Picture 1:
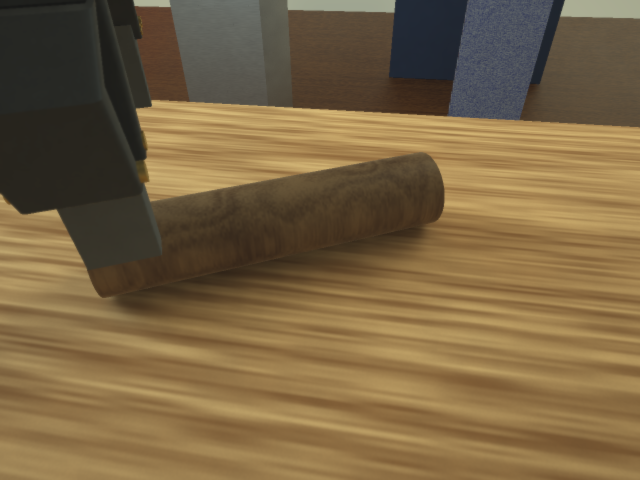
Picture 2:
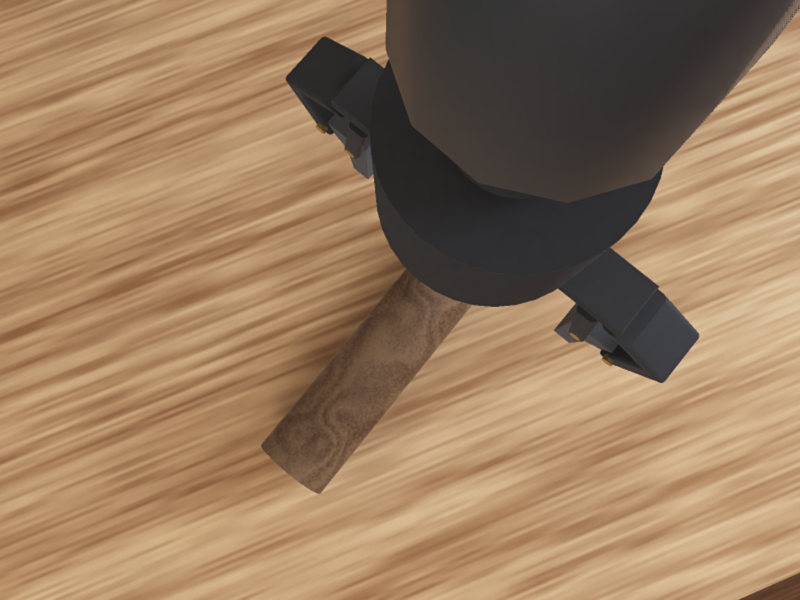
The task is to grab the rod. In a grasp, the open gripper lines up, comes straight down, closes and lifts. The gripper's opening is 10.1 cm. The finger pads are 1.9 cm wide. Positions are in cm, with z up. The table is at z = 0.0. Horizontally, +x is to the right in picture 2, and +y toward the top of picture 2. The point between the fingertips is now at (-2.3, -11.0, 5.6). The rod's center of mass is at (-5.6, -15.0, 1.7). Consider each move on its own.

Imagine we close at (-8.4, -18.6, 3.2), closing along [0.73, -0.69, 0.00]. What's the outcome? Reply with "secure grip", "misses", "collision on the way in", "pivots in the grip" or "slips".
slips

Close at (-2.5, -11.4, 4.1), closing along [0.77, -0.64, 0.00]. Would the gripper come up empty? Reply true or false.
true

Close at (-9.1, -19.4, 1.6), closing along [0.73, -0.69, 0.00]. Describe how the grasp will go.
It's held firmly, and lifts cleanly.

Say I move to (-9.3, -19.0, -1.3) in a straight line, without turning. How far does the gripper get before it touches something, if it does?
About 10.4 cm

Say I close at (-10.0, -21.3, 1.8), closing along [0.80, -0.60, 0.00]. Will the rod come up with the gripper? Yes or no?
Yes

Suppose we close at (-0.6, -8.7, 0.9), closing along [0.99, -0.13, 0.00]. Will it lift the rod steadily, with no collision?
No.

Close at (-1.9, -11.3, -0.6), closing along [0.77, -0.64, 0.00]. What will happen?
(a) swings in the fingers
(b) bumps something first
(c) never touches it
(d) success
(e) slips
b
